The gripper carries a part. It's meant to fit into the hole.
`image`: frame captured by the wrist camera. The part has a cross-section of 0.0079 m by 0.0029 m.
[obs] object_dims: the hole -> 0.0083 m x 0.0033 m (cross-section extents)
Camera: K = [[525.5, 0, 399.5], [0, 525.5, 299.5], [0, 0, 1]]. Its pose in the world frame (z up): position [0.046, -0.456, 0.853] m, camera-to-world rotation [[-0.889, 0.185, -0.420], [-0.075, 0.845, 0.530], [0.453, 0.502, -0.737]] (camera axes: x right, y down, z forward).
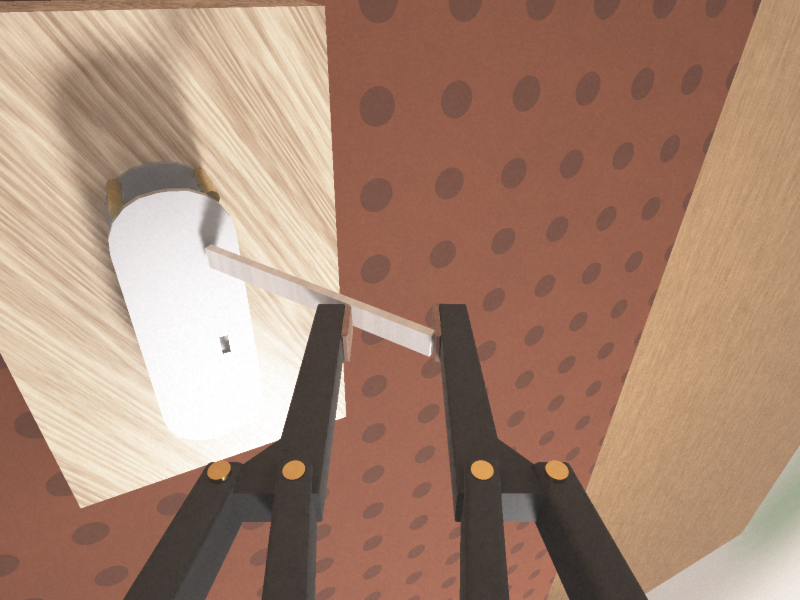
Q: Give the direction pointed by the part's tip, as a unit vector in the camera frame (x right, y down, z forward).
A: [-0.87, -0.32, 0.37]
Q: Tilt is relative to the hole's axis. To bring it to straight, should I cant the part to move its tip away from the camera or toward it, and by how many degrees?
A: Tip away from the camera, 8°
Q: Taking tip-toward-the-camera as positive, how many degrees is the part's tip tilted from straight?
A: 8 degrees
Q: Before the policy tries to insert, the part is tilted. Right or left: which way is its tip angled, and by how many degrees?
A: Left, 33 degrees
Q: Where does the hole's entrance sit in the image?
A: [225, 344]
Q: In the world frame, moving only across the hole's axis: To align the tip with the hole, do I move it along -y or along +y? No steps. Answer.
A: +y
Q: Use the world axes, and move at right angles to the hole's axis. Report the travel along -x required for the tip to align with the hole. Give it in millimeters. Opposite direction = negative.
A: 2
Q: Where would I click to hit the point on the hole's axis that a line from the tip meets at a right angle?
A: [226, 348]
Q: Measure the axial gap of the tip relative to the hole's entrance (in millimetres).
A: 2 mm
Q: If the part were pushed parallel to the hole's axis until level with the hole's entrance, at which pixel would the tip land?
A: [208, 252]
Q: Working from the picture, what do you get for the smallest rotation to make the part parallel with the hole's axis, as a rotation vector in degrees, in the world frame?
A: [1, 34, 0]
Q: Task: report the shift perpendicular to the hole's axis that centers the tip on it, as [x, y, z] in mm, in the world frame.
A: [-1.6, 40.3, 0.0]
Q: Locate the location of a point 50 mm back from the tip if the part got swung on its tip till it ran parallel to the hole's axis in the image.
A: [243, 336]
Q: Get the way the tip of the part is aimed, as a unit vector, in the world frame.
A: [0.56, -0.01, -0.83]
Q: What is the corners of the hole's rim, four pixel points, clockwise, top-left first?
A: [218, 337], [227, 334], [231, 351], [222, 354]
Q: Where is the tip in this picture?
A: [209, 255]
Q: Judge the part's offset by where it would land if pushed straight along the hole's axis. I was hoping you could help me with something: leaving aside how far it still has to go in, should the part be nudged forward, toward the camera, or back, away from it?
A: back
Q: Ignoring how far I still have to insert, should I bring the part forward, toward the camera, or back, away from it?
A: I should bring it back.
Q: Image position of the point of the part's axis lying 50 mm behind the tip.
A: [329, 303]
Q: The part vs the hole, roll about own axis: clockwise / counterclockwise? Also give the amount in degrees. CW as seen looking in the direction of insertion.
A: counterclockwise, 3°
